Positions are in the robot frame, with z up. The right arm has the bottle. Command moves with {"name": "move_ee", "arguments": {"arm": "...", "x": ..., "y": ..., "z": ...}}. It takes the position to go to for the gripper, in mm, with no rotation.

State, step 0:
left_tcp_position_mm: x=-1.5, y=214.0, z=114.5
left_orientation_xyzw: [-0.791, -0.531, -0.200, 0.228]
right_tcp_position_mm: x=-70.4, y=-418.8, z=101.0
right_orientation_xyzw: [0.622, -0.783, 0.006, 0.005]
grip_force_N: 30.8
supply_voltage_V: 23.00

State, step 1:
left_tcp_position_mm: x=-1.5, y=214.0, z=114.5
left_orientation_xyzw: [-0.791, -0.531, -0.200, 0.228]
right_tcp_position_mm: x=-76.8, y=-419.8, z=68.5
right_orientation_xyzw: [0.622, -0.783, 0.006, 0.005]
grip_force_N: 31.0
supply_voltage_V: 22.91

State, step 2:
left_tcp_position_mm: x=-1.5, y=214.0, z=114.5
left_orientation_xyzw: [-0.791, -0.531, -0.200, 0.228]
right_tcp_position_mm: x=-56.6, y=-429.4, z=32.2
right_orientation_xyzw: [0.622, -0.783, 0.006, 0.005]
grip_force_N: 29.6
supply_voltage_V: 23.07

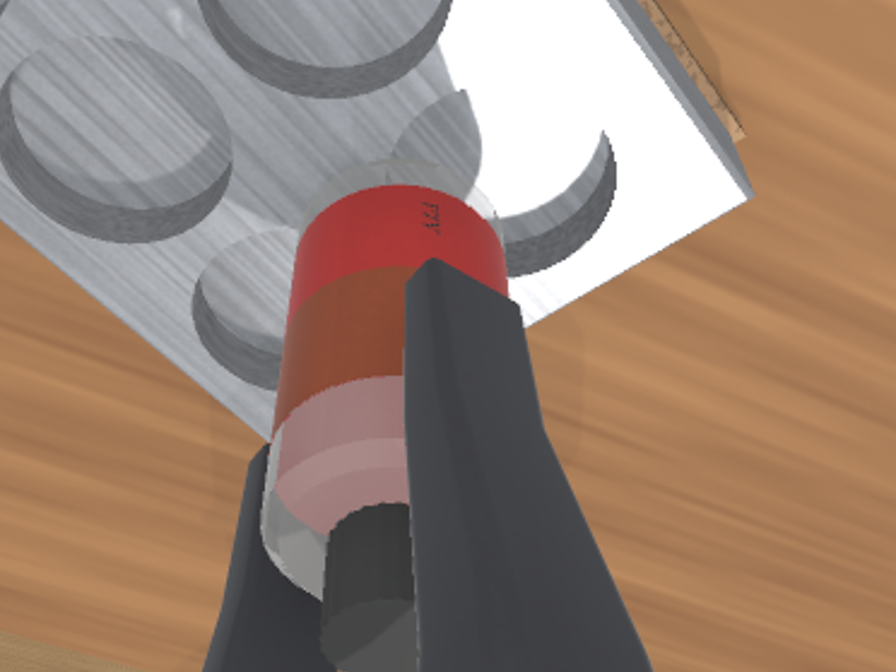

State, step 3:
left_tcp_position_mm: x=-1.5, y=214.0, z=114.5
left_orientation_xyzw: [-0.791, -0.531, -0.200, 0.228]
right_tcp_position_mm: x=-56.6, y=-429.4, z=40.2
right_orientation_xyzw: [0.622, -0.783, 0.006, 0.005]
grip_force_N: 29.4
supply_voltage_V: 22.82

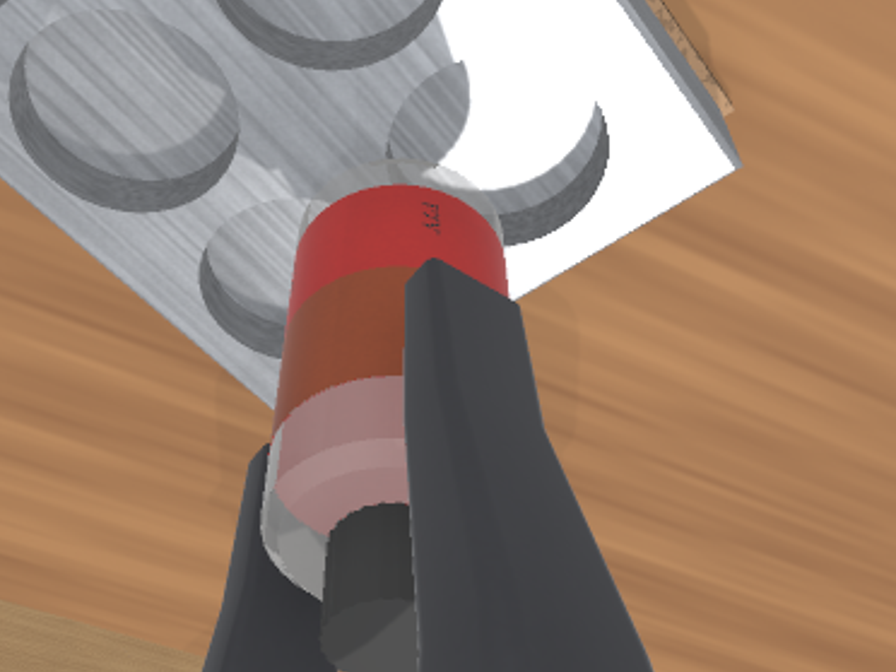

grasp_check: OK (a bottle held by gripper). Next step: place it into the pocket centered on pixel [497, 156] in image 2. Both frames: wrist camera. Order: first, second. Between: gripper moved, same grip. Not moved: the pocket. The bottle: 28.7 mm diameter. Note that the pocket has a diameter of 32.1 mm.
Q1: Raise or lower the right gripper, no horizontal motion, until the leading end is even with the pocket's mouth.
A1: {"name": "move_ee", "arguments": {"arm": "right", "x": -56.6, "y": -429.4, "z": 30.0}}
